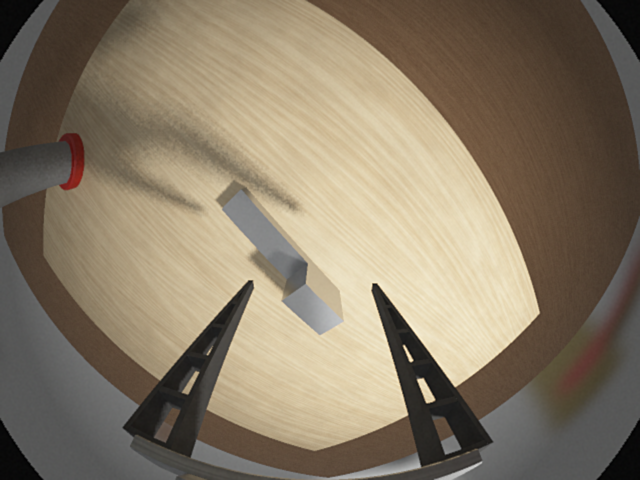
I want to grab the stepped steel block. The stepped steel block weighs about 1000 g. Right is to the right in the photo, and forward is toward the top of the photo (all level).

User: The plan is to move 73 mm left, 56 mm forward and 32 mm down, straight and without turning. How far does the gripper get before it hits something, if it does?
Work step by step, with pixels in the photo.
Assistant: Path of the gripper's tip: (312, 286) to (220, 199)
Height above the table: 83 mm to 51 mm
Nothing is in the way.
Answer: All the way
